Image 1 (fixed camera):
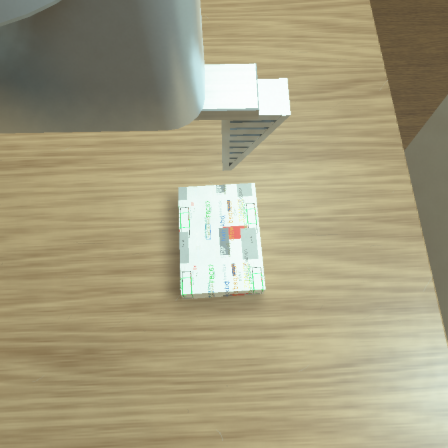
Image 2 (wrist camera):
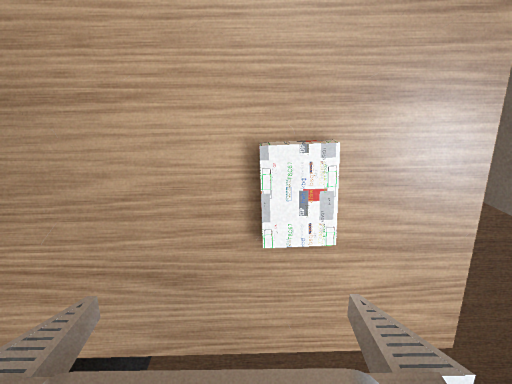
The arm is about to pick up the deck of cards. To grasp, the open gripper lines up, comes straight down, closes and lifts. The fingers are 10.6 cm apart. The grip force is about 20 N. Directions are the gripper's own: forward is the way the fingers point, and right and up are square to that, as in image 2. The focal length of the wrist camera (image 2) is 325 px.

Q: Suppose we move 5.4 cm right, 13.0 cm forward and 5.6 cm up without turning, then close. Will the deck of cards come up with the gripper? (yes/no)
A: no
